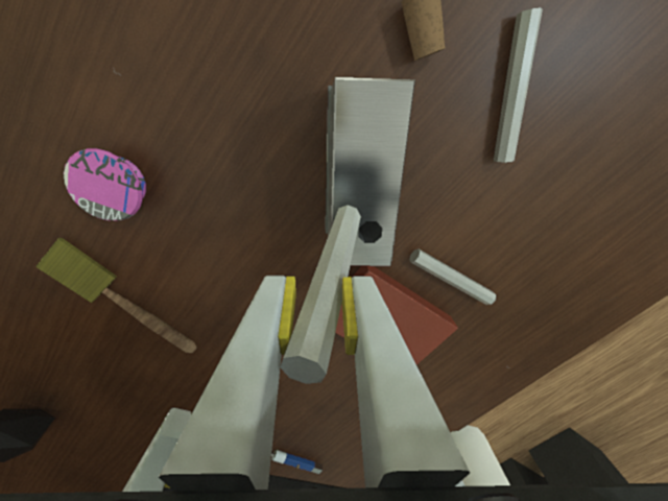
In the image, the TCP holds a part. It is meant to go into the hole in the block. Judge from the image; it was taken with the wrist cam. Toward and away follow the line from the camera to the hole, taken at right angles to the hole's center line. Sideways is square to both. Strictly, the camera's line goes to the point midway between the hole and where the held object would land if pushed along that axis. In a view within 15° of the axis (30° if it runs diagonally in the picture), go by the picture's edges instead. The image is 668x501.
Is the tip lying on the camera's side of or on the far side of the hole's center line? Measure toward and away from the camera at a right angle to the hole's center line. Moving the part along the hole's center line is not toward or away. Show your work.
Tip at (348, 216), hole at (370, 232)
Gap along the axis ≈ 4.2 mm
Pushed straight in, it lands at (347, 213)
Its miss has a component of 25.9 px towards the camera
Scale that way ≈ 2.13 px/mm
Offset = 25.9 / 2.13 = 12.2 mm
Answer: Camera's side

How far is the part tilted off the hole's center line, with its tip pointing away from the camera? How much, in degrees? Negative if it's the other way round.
-5

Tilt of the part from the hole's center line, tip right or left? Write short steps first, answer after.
Tip at (348, 216)
50 mm back along its center line: (322, 304)
If it were straight, that would be at (366, 280)
The difference has a component of 51.2 px left
At about 3.79 px/mm, that's 51.2 / 3.79 = 13.5 mm
Its tail end leans asin(13.5 / 50) = 16° that way, so its tip points right
Answer: Right

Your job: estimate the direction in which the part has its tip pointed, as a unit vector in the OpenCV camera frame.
[0.20, -0.56, 0.81]

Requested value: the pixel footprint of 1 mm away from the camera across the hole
2.1

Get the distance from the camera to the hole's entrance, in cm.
12.5 cm
